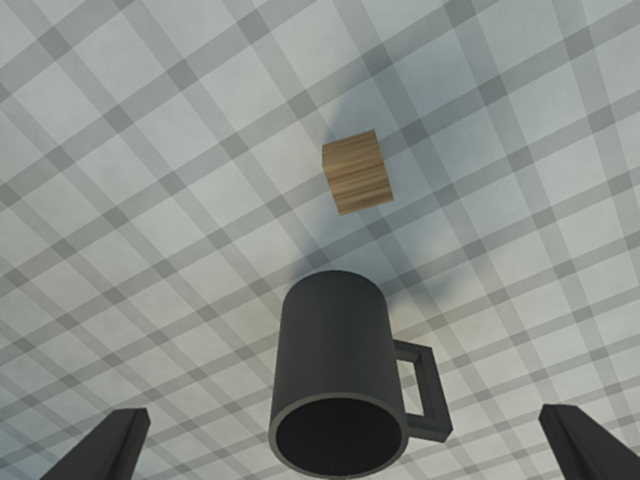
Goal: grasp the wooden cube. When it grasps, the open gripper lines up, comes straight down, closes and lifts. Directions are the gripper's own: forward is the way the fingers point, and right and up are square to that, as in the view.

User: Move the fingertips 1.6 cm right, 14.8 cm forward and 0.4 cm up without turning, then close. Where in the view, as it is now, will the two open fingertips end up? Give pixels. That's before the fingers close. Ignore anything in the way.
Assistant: [268, 162] and [460, 159]

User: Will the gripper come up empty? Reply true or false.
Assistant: false
